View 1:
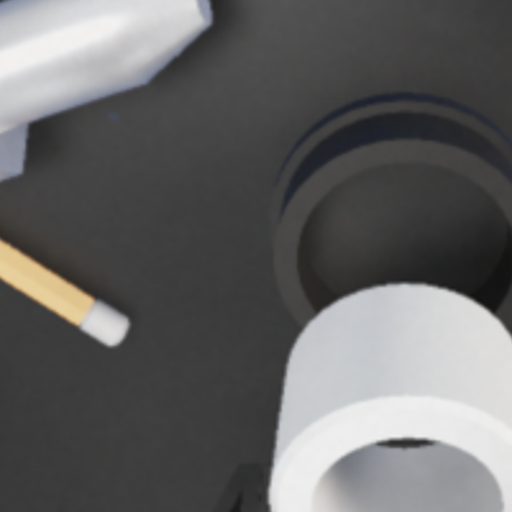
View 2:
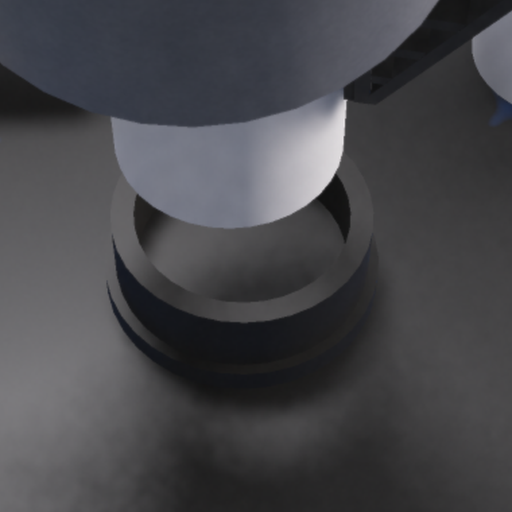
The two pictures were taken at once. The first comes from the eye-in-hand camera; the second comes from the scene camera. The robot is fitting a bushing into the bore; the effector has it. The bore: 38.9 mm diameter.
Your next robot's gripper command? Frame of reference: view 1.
Move the bushing 1.4 mm right and 6.4 mm toward the camera. Then slide it straight in.
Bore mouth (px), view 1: [407, 262]
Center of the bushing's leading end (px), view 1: [404, 386]
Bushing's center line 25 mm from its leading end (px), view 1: [407, 498]
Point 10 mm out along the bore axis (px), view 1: [408, 291]
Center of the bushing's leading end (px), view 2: [229, 136]
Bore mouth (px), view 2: [242, 212]
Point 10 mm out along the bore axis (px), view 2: [242, 177]
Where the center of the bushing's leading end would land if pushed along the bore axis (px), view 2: [230, 240]
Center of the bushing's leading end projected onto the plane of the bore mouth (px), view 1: [400, 293]
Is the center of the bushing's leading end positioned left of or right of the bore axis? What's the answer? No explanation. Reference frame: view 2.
Left
